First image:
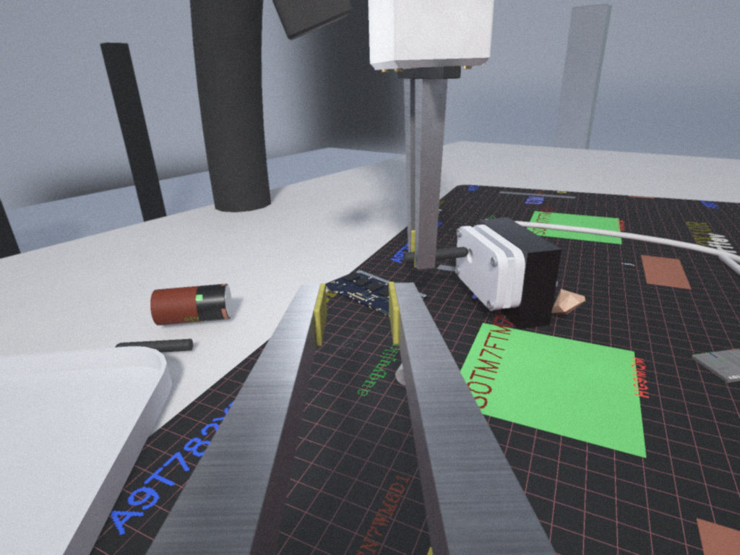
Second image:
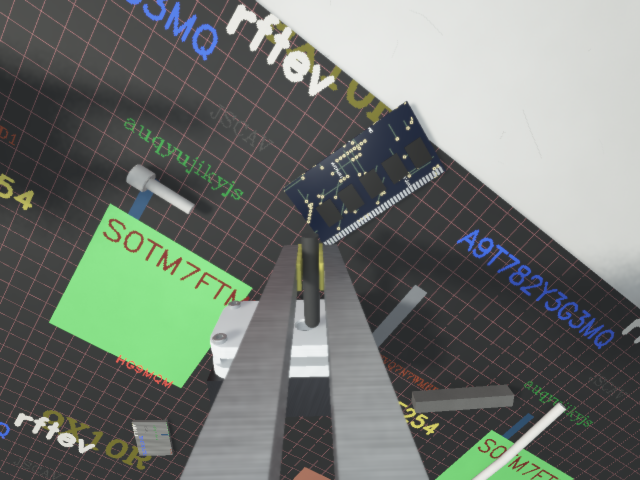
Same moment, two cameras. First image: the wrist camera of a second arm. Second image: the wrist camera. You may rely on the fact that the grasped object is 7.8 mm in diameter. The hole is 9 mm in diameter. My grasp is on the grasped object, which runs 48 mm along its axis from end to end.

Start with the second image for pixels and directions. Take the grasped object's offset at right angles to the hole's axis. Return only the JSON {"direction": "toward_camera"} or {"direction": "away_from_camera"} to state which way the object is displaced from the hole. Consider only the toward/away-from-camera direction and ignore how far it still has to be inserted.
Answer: {"direction": "toward_camera"}
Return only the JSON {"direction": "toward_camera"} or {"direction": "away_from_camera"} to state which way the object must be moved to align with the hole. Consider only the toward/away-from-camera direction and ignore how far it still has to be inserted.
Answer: {"direction": "away_from_camera"}
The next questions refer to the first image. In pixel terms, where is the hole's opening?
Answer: (470, 255)
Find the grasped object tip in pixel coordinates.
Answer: (468, 251)
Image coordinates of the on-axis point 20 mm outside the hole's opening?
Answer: (443, 258)
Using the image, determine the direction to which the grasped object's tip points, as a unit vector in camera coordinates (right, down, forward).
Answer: [0.98, -0.11, 0.16]
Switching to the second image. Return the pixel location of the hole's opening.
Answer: (305, 324)
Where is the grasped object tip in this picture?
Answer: (312, 326)
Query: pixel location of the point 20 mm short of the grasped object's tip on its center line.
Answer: (311, 290)
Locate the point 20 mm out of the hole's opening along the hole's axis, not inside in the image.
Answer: (303, 289)
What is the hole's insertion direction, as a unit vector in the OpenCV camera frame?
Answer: [0.02, 0.94, 0.33]
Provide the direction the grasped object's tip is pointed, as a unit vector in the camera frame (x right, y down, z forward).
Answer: [0.02, 0.94, 0.33]
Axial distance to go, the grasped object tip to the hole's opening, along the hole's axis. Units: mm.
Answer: 0 mm
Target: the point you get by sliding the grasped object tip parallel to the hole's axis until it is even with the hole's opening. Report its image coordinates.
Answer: (312, 326)
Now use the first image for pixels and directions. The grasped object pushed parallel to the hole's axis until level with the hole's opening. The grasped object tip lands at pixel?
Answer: (468, 251)
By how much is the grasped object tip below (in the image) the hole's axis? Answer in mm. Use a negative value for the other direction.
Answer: -3
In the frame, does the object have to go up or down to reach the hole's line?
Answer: It has to go down in the frame.
